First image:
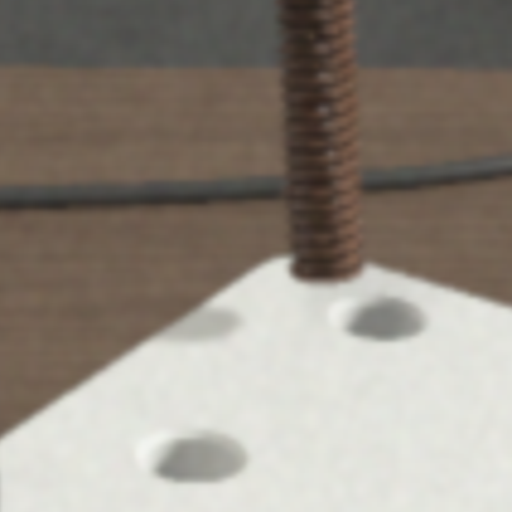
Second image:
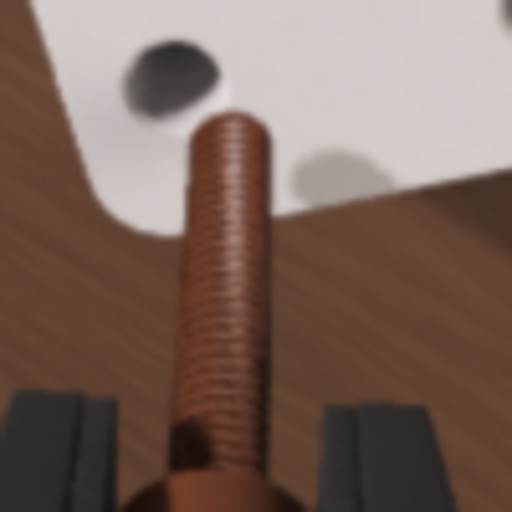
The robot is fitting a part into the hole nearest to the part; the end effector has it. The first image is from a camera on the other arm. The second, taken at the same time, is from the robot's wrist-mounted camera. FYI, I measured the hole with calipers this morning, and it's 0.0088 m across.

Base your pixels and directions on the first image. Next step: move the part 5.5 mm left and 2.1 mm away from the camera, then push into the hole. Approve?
No. That move goes the wrong way. Tilt the part's back end 7 deg right and 7 deg toward the camera, pivoting on its tip. Shift the part 5.5 mm right and 2.1 mm away from the camera. Then slide it straight in.
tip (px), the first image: (326, 273)
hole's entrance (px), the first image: (378, 317)
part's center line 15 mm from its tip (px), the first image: (320, 126)
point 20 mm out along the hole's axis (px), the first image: (393, 132)
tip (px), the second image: (231, 141)
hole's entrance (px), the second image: (175, 87)
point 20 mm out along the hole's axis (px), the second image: (166, 198)
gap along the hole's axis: 5.3 mm
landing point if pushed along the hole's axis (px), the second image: (232, 113)
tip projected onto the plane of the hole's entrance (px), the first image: (323, 322)

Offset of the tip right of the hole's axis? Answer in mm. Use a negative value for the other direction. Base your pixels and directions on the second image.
5.4

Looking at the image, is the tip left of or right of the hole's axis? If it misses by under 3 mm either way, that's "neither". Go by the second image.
right
